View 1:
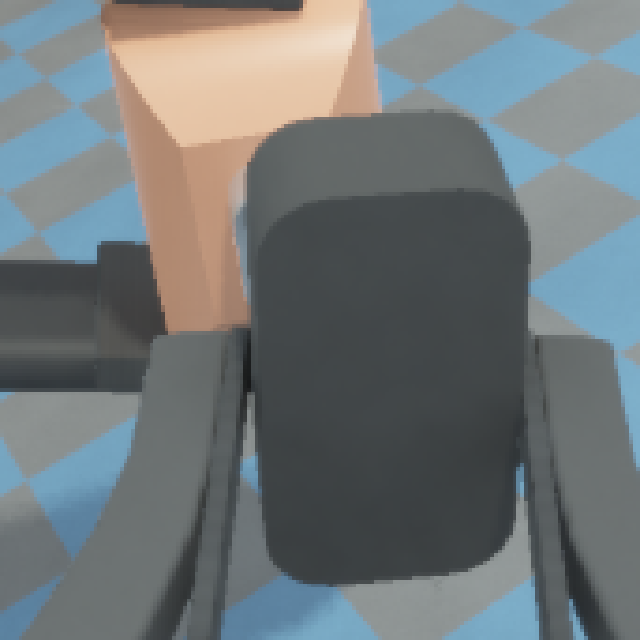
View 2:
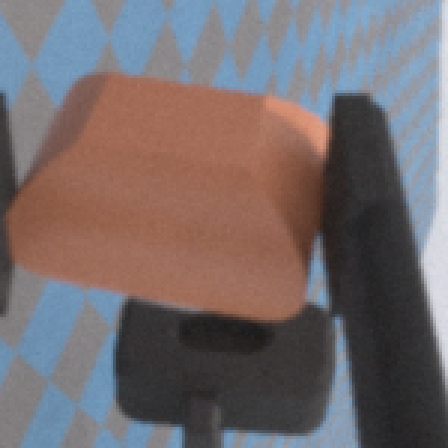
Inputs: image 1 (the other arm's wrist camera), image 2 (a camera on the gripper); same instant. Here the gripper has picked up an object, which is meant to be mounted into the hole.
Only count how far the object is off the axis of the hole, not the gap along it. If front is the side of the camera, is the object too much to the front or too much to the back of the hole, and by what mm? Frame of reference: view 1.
Too much to the back, 7.4 mm.

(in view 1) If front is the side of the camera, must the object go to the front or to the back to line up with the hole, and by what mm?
To the front, 7.4 mm.

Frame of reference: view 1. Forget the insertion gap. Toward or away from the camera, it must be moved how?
Toward the camera

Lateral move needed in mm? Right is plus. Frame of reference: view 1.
9.2 mm
